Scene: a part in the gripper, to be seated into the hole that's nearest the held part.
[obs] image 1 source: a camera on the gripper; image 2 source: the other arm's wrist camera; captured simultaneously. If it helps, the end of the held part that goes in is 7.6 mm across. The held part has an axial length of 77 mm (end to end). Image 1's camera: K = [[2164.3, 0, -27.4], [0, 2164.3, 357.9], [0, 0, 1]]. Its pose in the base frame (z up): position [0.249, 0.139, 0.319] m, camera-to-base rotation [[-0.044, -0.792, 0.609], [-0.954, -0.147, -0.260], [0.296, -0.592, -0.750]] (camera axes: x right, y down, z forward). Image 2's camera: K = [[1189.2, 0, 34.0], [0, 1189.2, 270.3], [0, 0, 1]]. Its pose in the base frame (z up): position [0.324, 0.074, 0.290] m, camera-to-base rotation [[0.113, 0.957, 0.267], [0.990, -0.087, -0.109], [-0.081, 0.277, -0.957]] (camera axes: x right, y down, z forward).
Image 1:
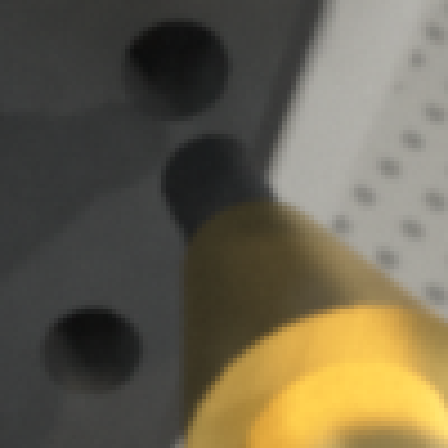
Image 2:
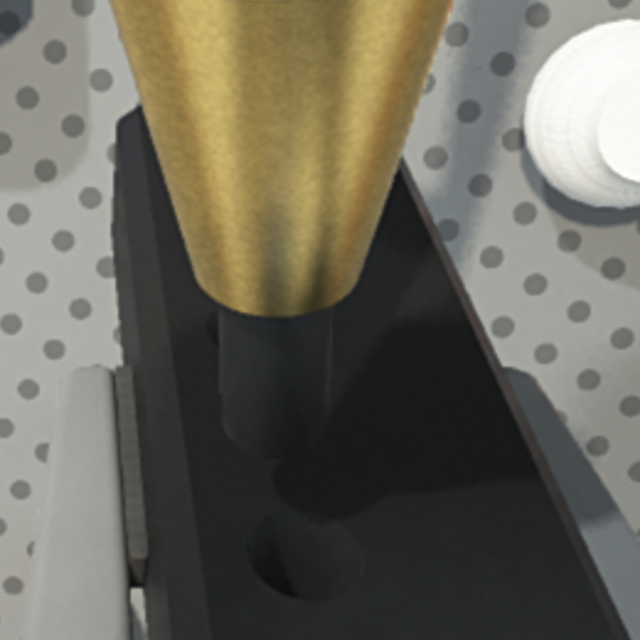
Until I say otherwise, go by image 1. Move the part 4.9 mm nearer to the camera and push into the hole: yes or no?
No. Tilt the part's back end 6° to the left and 3° nearer to the camera, pivoting on its leading end. Then make that move, and slide it straight in.
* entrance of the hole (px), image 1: [175, 70]
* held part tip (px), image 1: [208, 176]
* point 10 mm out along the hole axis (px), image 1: [188, 122]
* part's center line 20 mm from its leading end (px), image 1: [273, 305]
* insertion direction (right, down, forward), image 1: [-0.02, -0.50, 0.86]
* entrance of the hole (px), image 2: [304, 554]
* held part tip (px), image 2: [274, 422]
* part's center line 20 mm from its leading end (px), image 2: [276, 195]
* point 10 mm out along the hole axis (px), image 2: [324, 460]
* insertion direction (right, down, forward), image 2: [0.00, 0.80, 0.60]
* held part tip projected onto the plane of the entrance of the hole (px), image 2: [259, 512]
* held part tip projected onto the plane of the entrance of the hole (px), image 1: [195, 124]
